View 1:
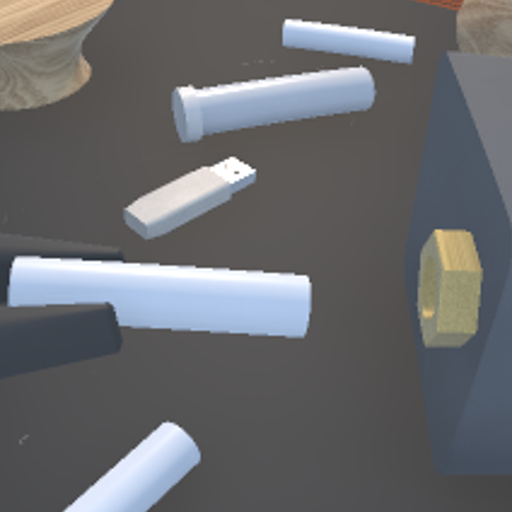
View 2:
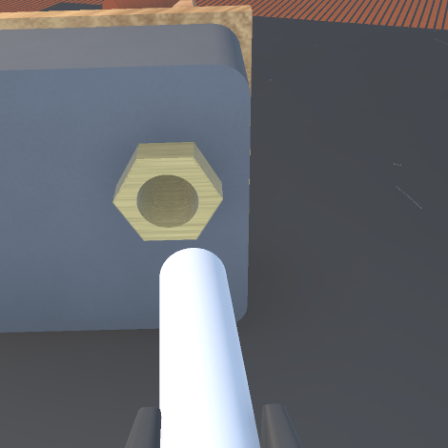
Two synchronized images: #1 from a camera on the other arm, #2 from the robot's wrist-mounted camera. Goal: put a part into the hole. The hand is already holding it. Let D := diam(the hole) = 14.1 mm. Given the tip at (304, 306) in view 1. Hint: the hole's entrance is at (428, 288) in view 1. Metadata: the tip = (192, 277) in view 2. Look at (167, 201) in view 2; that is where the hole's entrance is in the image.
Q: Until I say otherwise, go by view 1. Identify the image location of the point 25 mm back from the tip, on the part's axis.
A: (180, 298)
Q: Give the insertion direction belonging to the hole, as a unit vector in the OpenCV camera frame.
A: [1.00, 0.02, 0.01]
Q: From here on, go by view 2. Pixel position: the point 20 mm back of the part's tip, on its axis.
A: (199, 344)
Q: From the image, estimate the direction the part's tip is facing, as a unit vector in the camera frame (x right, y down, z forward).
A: [-0.06, -0.40, 0.92]
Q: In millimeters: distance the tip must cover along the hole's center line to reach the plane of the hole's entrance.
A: 26.4 mm
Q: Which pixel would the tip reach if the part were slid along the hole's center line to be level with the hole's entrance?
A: (193, 203)
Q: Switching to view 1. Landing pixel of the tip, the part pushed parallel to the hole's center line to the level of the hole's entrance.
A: (432, 310)
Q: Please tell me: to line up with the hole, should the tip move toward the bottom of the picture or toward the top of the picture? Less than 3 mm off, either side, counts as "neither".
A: Up
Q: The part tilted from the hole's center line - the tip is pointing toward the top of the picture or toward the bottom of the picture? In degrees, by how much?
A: 3° down
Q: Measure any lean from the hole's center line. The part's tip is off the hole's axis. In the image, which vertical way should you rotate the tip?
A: Up
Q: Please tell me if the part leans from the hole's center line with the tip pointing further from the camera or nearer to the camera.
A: Further
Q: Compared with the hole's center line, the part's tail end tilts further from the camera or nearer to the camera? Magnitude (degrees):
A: 7° nearer
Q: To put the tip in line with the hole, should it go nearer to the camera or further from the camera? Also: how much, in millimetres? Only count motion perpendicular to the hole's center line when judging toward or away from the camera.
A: 3.8 mm further
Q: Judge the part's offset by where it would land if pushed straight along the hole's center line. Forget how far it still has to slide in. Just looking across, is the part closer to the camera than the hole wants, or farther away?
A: closer
